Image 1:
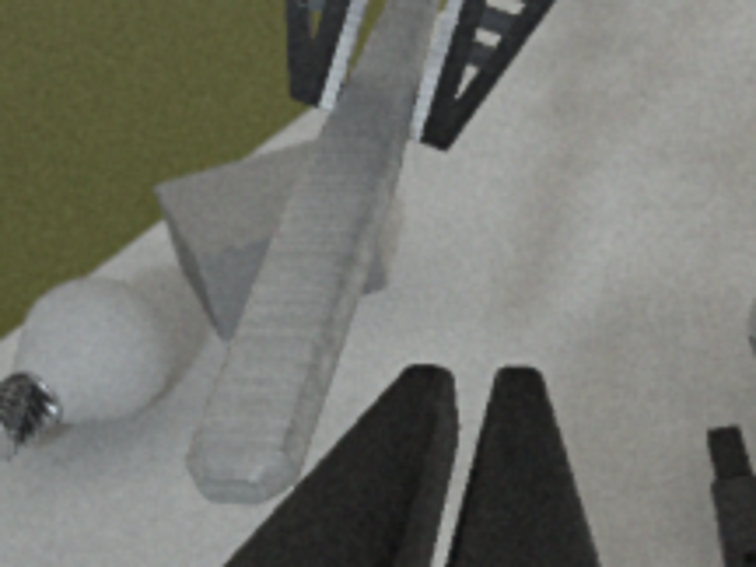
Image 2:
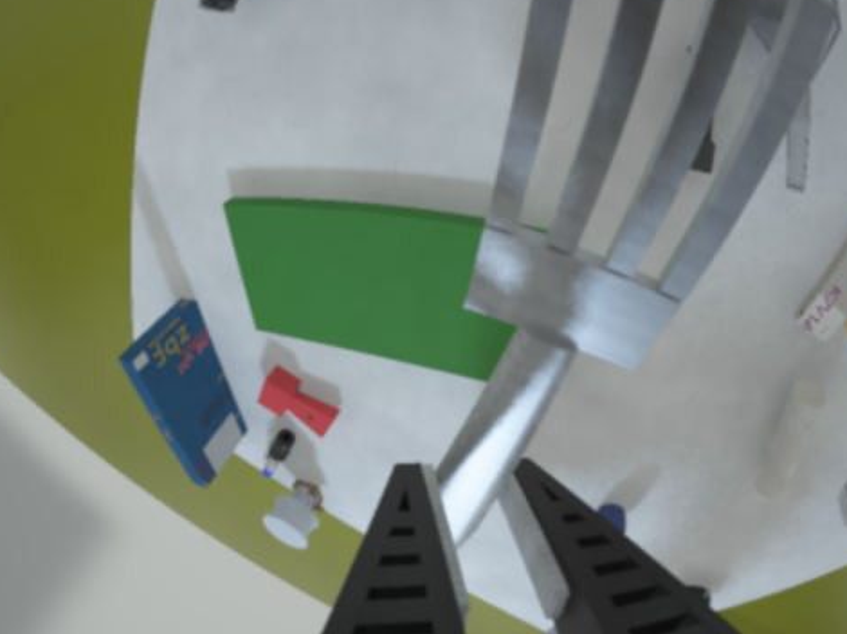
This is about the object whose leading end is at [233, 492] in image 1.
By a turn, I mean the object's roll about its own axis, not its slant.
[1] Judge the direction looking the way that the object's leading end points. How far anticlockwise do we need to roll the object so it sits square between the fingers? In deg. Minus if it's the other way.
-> 24

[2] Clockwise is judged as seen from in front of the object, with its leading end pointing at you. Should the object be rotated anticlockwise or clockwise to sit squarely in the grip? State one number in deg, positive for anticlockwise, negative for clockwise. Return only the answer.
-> -24
